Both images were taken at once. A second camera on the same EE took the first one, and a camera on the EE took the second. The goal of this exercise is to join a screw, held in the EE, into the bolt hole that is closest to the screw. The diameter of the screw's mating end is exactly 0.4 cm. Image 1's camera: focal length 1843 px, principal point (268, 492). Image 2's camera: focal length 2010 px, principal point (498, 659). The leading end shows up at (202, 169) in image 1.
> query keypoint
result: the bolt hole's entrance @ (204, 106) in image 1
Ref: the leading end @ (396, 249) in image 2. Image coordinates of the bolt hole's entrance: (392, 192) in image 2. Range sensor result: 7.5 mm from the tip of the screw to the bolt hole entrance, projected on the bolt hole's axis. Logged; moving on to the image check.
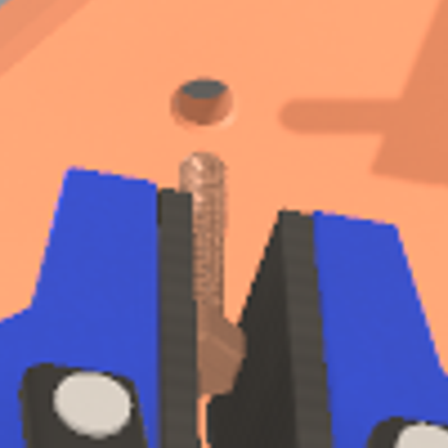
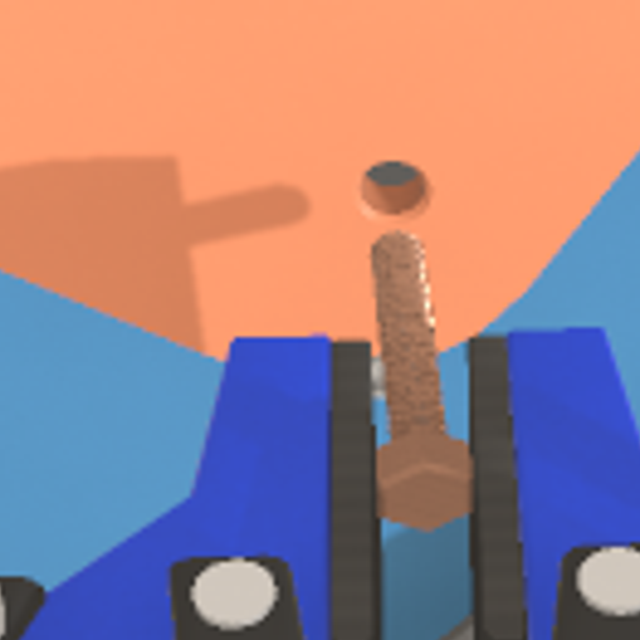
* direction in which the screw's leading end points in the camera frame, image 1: [0.00, -0.72, 0.69]
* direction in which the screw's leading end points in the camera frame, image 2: [-0.11, -0.80, 0.59]
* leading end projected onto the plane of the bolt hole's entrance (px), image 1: (200, 111)
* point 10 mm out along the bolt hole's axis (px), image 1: (208, 184)
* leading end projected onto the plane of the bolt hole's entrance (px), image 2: (395, 186)
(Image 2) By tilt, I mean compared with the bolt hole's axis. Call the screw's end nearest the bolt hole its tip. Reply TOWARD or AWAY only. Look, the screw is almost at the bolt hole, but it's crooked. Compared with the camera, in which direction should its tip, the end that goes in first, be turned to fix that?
AWAY
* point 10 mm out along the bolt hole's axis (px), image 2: (394, 278)
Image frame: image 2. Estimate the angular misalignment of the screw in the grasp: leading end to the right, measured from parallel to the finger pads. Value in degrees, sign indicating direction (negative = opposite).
-3.6
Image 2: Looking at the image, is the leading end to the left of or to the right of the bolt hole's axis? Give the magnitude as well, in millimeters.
right, 0.2 mm
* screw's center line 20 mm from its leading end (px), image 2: (420, 452)
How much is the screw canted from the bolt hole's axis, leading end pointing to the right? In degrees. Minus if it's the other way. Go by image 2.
-3.6
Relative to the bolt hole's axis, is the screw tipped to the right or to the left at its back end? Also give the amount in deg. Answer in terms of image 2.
right, 3.6 degrees
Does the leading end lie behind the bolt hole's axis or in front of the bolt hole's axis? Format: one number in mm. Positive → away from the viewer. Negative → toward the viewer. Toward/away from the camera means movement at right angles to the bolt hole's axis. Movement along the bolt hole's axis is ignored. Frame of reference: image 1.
0.5
